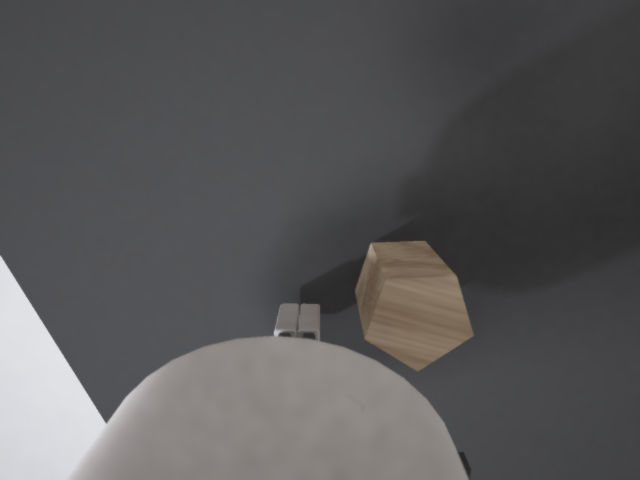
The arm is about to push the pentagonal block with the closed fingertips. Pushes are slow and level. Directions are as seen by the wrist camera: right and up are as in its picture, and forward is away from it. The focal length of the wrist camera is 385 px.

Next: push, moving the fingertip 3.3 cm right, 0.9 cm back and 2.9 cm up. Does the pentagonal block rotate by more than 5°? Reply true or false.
true
